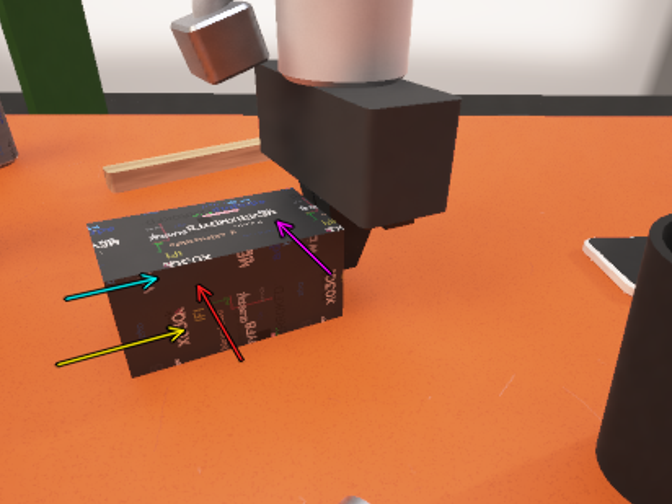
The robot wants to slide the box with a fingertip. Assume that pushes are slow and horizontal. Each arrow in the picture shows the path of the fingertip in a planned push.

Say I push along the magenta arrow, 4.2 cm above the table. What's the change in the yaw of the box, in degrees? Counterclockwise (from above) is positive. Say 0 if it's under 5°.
37
